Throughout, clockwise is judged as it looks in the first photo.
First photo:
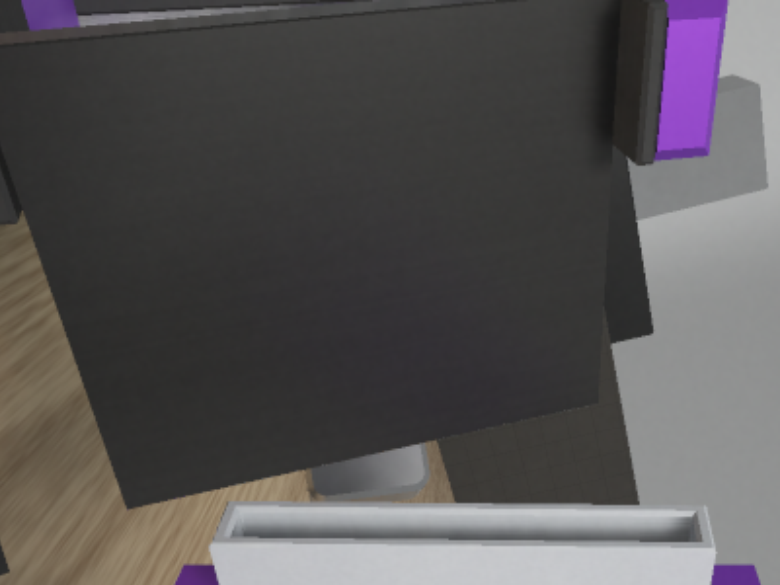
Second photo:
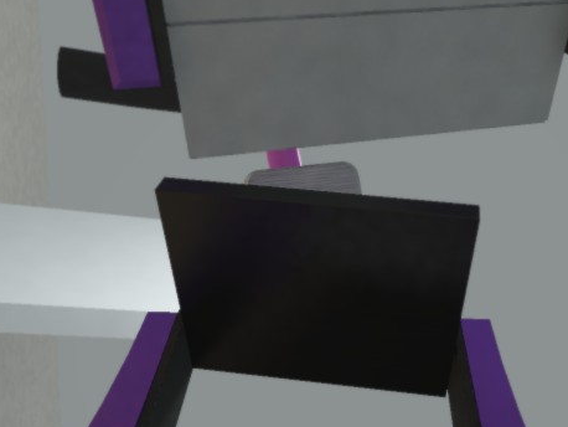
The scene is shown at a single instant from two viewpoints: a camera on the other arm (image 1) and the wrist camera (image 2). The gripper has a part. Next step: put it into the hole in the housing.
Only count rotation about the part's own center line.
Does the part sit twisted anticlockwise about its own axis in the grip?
Yes
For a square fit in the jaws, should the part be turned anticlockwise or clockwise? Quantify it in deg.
Clockwise, 6.8°
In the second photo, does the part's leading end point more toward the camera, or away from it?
Toward
